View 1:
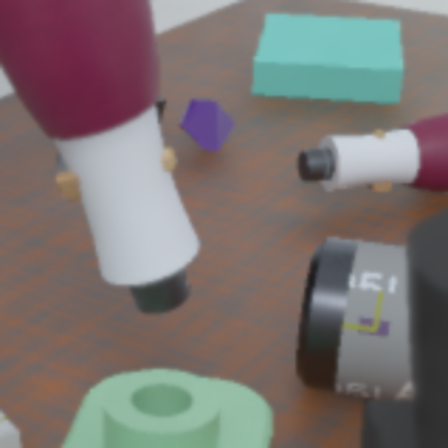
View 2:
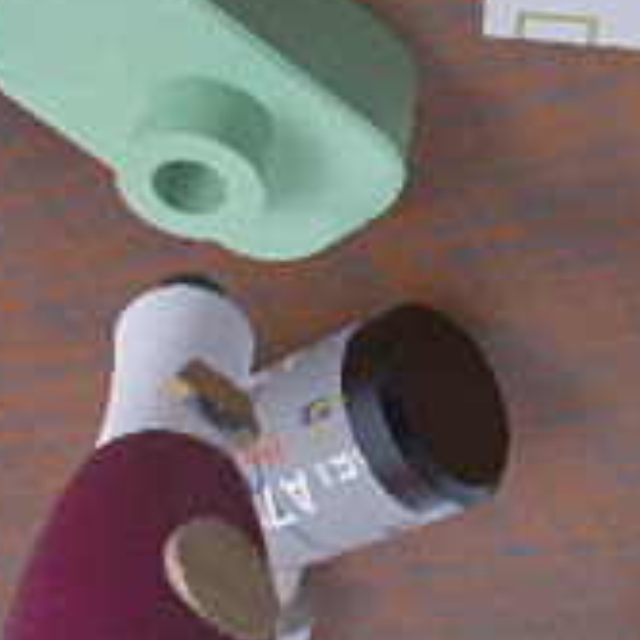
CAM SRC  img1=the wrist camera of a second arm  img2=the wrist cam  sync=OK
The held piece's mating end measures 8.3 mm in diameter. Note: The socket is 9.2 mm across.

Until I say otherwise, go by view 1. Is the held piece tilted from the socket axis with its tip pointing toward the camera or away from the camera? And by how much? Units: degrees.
Away, 2°
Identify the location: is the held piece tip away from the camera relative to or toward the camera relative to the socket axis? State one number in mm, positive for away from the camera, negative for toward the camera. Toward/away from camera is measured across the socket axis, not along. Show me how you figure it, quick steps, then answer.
View 1: tip at (164, 299), socket at (162, 399)
View 2: tip at (190, 303), socket at (189, 187)
Let g be the gap along the axis, d the offset away from view 1's camera, and s the offset to the right in view 1
s ≈ -0.1 mm
In view 1 it looks 14.6 mm out along the axis: 0.84 g + 0.54 d = 14.6
In view 2 it looks 3.6 mm across the axis (right is positive): 0.95 d - 0.31 s = 3.6
Solving: g = 15.0 mm, d = 3.8 mm
=> 3.8
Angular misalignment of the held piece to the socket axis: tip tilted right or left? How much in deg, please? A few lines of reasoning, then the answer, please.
Tip at (164, 299)
30 mm back along its center line: (99, 108)
If it were straight, that would be at (169, 97)
The difference has a component of 69.1 px left
At about 7.58 px/mm, that's 69.1 / 7.58 = 9.1 mm
Its tail end leans asin(9.1 / 30) = 18° that way, so its tip points right
=> Right, 18°
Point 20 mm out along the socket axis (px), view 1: (165, 279)
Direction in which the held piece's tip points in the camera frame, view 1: [0.29, 0.80, 0.52]
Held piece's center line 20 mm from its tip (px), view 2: (172, 428)
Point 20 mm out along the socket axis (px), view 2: (149, 326)
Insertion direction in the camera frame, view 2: [0.18, -0.62, 0.76]
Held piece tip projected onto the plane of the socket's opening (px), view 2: (217, 202)
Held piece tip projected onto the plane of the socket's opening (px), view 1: (161, 386)
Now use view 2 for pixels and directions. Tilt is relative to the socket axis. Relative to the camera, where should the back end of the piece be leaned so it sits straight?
Away from the camera
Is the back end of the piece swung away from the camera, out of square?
No
